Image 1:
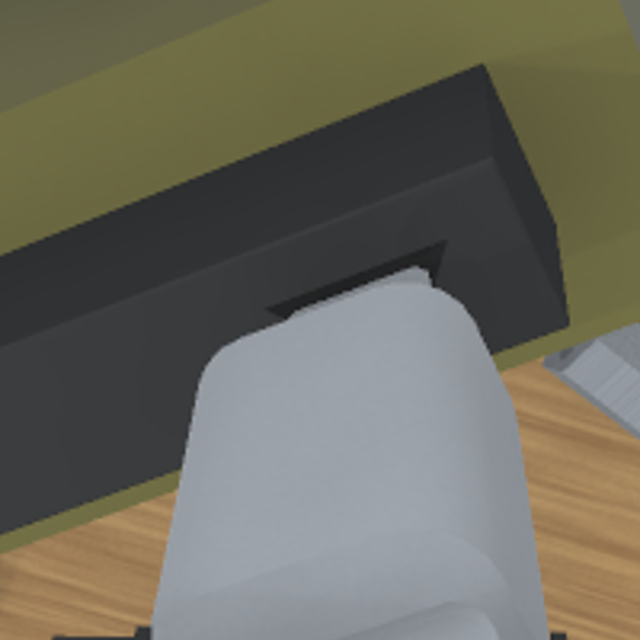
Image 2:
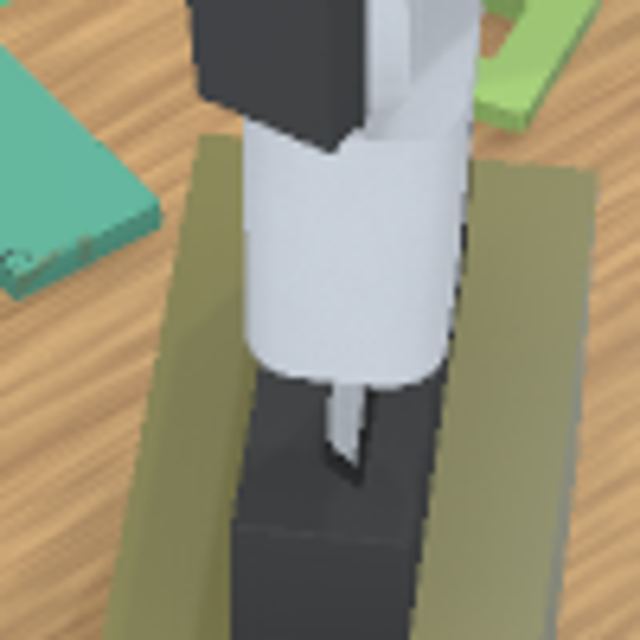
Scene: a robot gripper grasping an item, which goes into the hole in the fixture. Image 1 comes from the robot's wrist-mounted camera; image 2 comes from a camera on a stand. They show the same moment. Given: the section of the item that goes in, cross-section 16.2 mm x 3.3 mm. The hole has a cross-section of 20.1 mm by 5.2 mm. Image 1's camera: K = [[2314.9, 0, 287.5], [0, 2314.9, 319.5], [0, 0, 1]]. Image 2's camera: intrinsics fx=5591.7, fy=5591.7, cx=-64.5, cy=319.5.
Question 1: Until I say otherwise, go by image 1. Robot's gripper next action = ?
It's lined up and straight, so guide it straight in.
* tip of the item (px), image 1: (360, 299)
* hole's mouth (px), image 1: (365, 295)
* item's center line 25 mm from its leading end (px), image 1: (357, 435)
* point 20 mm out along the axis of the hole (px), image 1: (364, 402)
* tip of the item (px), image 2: (348, 421)
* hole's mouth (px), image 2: (349, 426)
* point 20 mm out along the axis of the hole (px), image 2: (352, 307)
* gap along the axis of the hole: 0.2 mm
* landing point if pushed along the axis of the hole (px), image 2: (348, 422)
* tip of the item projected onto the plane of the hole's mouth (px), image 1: (360, 298)
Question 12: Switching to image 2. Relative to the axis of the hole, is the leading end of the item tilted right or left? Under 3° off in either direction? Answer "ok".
ok
